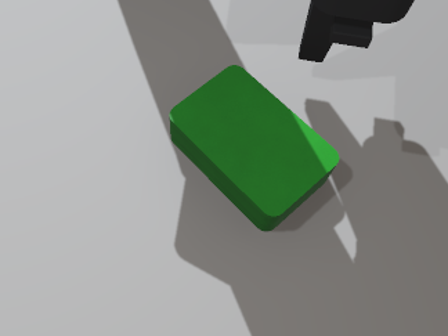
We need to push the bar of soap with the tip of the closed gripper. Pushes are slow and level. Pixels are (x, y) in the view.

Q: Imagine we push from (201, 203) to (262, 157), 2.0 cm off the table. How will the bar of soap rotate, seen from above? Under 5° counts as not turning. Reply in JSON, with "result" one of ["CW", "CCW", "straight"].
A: {"result": "CCW"}
